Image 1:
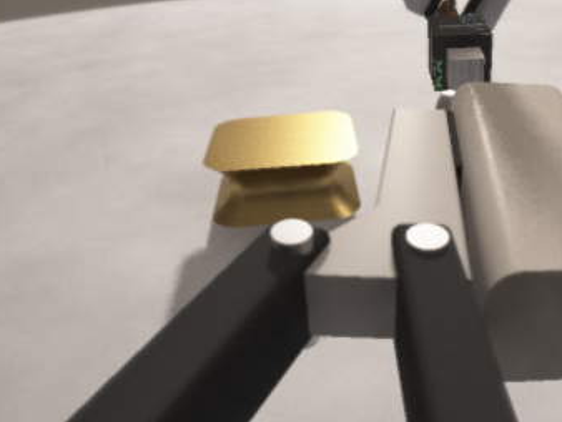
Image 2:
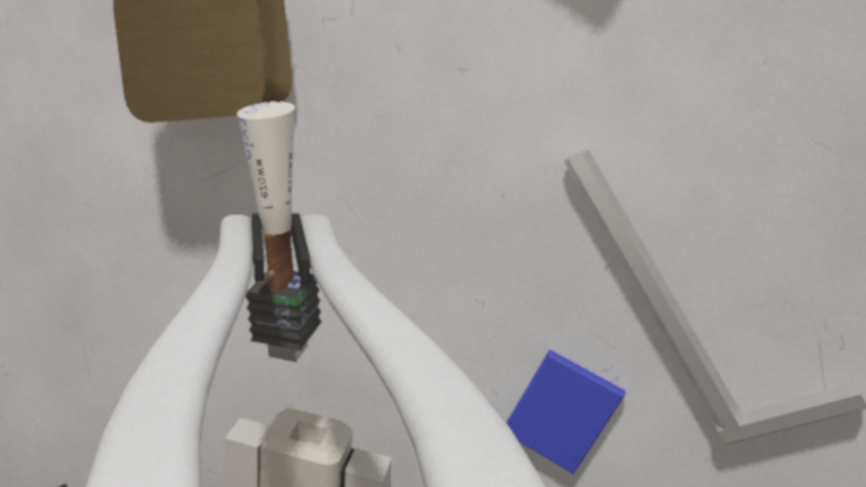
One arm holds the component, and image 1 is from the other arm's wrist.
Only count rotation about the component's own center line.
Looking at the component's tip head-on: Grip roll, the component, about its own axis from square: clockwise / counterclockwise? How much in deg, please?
28 degrees counterclockwise
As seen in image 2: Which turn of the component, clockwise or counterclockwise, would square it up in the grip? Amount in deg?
28 degrees counterclockwise
